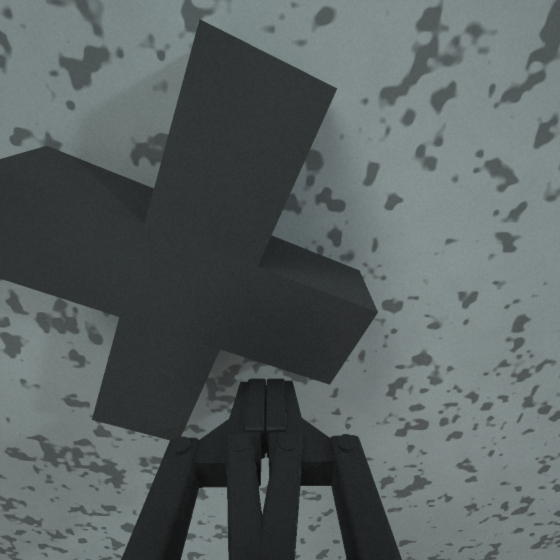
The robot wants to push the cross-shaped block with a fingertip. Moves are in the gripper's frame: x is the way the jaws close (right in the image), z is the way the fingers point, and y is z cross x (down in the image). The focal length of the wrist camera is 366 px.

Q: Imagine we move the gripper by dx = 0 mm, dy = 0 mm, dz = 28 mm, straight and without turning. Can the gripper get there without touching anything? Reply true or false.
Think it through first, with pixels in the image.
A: Path of the gripper's tip: [266, 392] to [268, 339]
Height above the table: 13 mm to -16 mm
After 12 mm, a finger hits the cross-shaped block at [194, 405].
Answer: false
